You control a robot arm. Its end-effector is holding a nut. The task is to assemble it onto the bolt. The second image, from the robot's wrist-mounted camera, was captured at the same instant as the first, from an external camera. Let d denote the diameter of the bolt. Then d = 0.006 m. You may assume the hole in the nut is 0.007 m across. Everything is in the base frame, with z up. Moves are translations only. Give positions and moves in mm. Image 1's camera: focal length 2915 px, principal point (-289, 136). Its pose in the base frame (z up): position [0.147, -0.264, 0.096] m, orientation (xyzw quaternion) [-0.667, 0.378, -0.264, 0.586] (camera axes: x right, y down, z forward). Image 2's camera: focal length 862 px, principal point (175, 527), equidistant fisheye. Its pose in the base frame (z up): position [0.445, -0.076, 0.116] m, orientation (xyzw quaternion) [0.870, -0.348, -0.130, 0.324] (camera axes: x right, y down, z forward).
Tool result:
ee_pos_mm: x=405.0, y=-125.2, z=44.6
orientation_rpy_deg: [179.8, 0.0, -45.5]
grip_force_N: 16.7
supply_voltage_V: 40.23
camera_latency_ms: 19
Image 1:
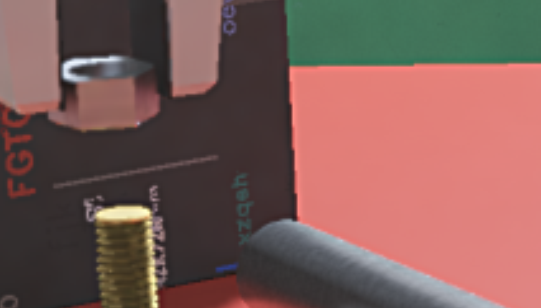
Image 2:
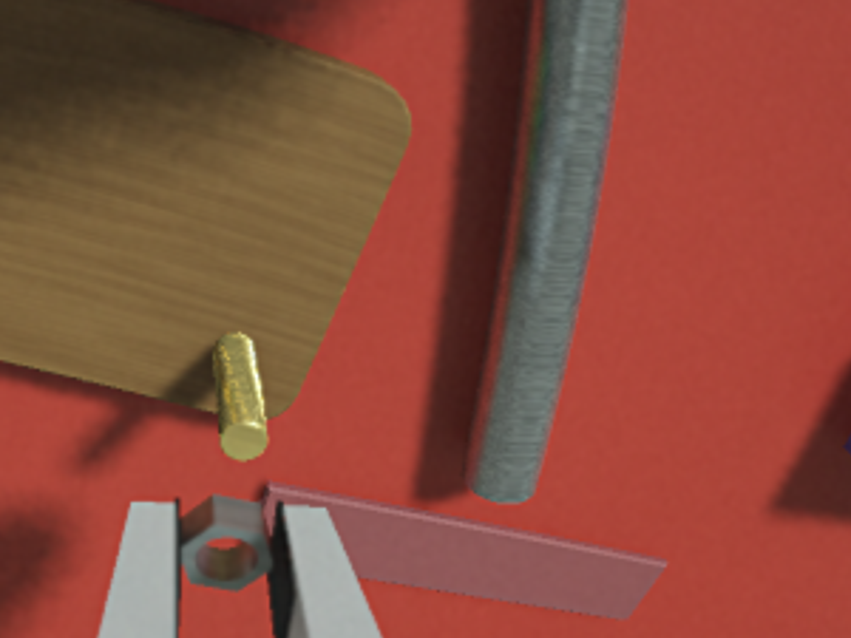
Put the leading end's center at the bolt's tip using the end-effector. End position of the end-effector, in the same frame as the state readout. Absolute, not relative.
x=409.7, y=-124.1, z=33.7
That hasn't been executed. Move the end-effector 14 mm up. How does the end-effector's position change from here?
x=0.0, y=0.0, z=14.0
